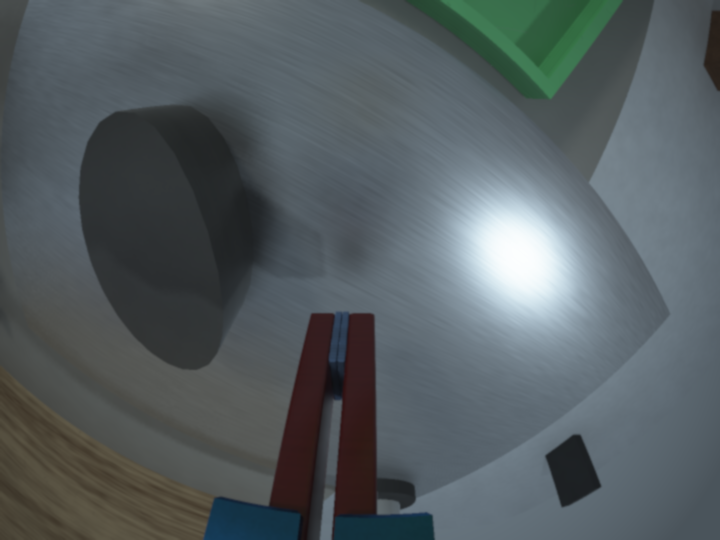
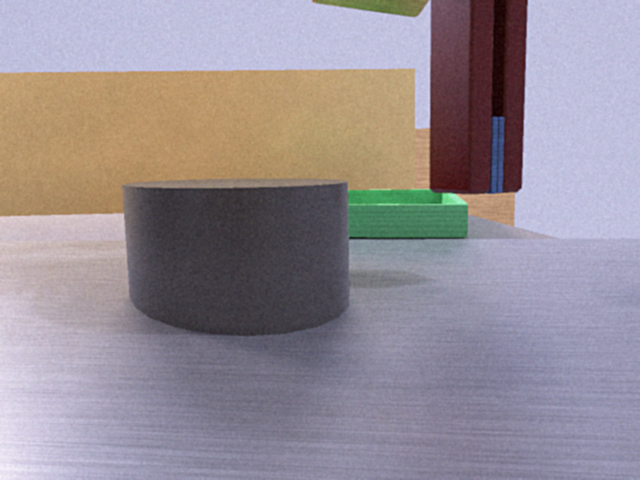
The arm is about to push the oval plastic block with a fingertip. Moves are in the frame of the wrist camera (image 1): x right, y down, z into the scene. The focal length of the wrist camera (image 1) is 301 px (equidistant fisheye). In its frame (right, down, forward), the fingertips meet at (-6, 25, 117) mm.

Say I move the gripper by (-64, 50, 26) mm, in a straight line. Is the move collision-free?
Yes.

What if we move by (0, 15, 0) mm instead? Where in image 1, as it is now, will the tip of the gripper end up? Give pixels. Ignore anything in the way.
(344, 369)

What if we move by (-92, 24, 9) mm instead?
(166, 365)

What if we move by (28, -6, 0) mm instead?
(414, 318)

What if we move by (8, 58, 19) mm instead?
(364, 434)

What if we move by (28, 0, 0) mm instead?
(414, 332)
